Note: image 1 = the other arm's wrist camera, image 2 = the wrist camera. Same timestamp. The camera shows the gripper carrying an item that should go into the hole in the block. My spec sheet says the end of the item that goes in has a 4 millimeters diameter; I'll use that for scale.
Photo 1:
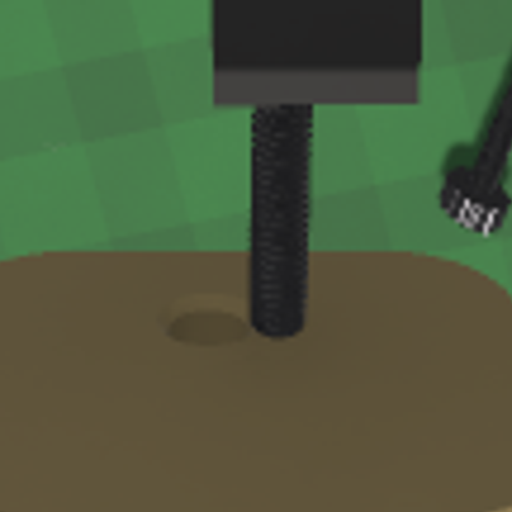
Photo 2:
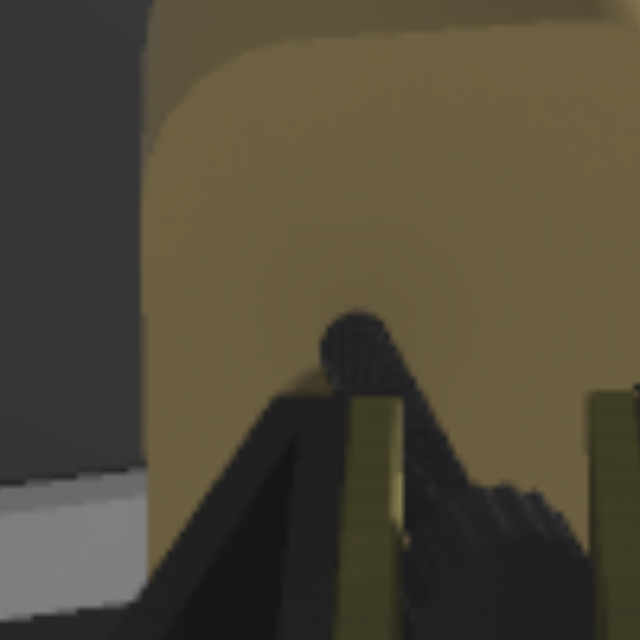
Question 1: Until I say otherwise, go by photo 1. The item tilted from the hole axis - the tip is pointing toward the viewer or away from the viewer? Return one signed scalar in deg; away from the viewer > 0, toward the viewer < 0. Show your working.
If it were straight, the item would be seen about 64° from end-on
It's seen about 52° from end-on
Its back end leans 64 - 52 = 12° toward the viewer, so its tip points away from the viewer
Final answer: 12
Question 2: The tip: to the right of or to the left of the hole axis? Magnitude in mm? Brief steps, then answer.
Tip at (277, 320), hole at (208, 318)
Gap along the axis ≈ 0.5 mm
Pushed straight in, it lands at (277, 327)
Its miss has a component of 68.4 px to the right
Scale that way ≈ 14.9 px/mm
Offset = 68.4 / 14.9 = 4.6 mm
Final answer: right, 4.6 mm
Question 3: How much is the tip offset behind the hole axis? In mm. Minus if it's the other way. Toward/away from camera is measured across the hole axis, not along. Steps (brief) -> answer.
Photo 1: tip at (277, 320), hole at (208, 318)
Photo 2: tip at (353, 345), hole at (332, 426)
Let g be the gap along the axis, d the offset away from photo 1's camera, and s the offset to the right in photo 1
s ≈ 4.6 mm
In photo 1 it looks -0.1 mm out along the axis: 0.9 g + 0.44 d - 0.01 s = -0.1
In photo 2 it looks 1.6 mm across the axis (right is positive): -1.0 d + 0.09 s = 1.6
Solving: g = 0.5 mm, d = -1.2 mm
Final answer: -1.2
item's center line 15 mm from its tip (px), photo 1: (282, 117)
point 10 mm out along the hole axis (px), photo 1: (208, 170)
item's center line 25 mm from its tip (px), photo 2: (499, 623)
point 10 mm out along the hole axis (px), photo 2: (345, 540)
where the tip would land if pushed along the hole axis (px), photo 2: (352, 340)
